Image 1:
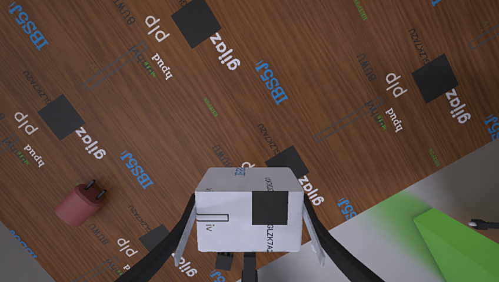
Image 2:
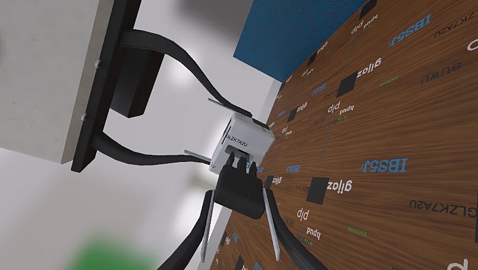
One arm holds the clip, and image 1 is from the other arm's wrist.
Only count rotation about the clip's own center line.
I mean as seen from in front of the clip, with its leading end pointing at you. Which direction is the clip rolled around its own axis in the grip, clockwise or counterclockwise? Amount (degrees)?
Counterclockwise, 27°
